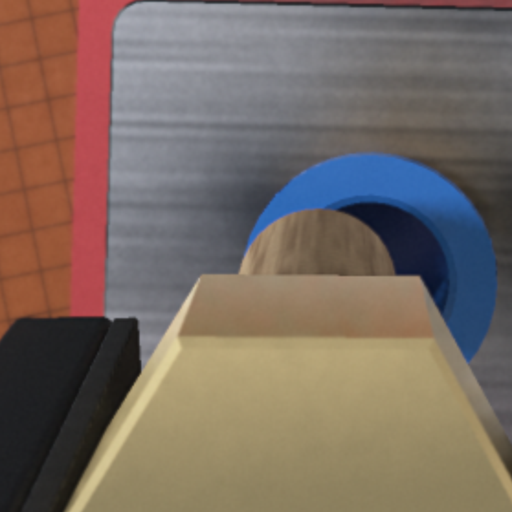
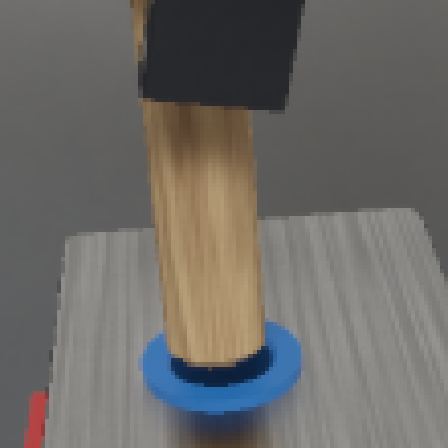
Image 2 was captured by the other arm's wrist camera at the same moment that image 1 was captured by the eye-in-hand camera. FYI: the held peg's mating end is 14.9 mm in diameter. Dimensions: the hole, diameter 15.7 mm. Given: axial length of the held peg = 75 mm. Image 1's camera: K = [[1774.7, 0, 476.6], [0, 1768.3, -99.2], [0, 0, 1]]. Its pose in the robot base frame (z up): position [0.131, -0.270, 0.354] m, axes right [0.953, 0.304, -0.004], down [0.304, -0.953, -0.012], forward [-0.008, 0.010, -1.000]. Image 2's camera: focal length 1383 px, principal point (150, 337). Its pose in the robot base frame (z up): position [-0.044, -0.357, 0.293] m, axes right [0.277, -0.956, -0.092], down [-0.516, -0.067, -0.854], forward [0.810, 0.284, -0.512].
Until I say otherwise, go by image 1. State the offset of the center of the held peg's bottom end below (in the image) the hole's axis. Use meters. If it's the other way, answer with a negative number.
-0.0007
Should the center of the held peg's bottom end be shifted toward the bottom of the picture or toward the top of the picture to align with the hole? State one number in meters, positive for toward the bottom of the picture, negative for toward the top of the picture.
0.0007
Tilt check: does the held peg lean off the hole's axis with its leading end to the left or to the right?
left
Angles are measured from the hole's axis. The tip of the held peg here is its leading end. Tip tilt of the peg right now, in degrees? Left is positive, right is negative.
+4.7°
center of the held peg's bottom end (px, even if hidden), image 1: (317, 284)
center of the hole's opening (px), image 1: (369, 283)
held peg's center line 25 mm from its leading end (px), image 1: (313, 345)
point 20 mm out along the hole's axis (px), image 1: (354, 330)
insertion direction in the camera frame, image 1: [0.00, 0.01, 1.00]
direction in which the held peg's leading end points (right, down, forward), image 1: [-0.08, 0.02, 1.00]
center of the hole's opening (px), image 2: (221, 355)
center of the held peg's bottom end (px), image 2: (216, 349)
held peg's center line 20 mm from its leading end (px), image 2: (206, 225)
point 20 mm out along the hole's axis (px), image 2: (212, 240)
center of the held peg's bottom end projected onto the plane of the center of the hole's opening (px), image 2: (218, 372)
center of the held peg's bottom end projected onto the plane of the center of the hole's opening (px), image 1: (321, 275)
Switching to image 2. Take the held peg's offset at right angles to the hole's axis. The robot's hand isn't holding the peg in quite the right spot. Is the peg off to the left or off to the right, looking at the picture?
It's off to the left.
